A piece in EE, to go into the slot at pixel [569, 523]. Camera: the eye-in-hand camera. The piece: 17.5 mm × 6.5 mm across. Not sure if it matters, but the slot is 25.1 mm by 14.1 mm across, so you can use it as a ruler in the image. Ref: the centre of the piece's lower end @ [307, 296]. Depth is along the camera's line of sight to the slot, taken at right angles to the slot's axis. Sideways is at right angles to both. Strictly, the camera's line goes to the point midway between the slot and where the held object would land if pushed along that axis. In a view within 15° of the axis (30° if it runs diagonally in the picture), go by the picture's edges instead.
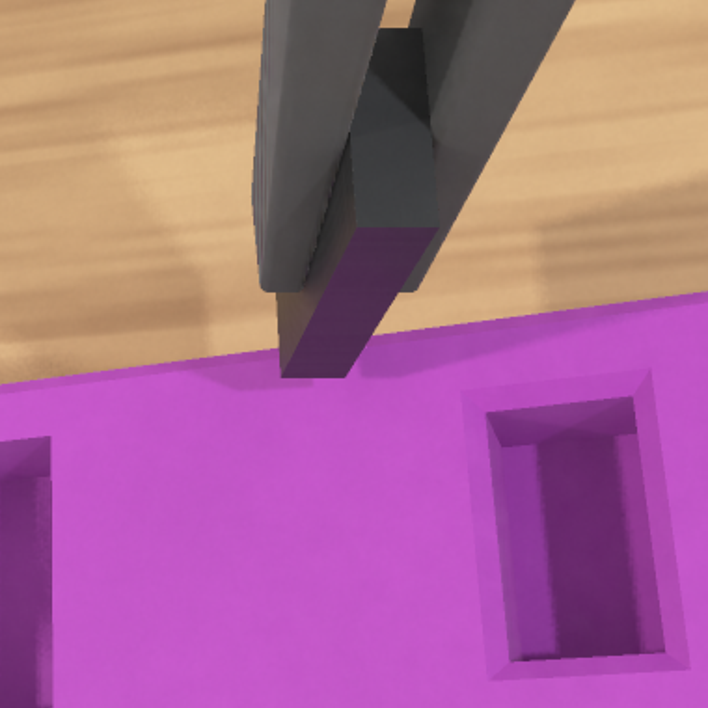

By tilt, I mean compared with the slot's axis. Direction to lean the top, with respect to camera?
Away from the camera.

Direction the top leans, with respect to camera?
Toward the camera.
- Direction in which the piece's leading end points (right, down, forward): [-0.01, 0.31, 0.95]

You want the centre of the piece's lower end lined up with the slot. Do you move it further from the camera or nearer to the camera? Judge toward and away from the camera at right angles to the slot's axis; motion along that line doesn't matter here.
Nearer

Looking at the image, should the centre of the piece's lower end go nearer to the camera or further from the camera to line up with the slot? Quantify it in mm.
31.1 mm nearer
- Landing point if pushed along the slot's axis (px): [321, 317]
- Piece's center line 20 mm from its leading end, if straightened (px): [257, 221]

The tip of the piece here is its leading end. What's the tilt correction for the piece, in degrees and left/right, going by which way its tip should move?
20° right

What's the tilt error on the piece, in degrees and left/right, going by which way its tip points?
20° left

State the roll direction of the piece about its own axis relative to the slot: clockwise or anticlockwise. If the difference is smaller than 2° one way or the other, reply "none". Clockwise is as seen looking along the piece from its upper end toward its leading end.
none
